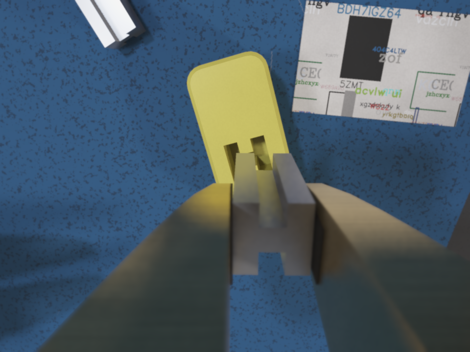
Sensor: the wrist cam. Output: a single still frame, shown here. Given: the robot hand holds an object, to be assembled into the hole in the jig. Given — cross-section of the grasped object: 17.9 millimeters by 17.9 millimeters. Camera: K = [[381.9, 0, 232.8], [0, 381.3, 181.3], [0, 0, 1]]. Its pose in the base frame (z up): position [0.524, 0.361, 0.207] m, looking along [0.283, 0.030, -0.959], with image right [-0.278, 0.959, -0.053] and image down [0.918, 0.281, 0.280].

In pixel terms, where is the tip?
(262, 179)

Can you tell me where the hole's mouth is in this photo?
(248, 160)

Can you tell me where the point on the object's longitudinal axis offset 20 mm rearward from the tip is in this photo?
(266, 200)

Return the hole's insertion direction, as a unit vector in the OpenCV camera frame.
[0.05, -0.28, 0.96]

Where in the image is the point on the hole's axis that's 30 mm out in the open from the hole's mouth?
(247, 178)

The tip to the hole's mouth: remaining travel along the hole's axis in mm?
Hard to tell when looking along the axis: probably 37 to 55 mm. A side view would help.

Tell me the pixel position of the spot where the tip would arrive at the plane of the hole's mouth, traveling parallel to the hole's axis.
(260, 153)

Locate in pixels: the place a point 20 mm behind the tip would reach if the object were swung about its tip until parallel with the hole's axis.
(264, 198)

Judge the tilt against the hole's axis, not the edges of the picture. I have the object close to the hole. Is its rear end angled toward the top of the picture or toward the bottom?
Bottom

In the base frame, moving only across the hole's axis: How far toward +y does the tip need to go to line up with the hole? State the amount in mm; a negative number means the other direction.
-4.2

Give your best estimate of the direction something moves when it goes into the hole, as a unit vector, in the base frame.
[0.00, 0.00, -1.00]

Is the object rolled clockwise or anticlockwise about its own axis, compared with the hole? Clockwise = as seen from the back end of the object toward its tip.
Clockwise

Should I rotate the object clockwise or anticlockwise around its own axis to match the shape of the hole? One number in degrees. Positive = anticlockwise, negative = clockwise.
16

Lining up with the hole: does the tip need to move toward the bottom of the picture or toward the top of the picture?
Down
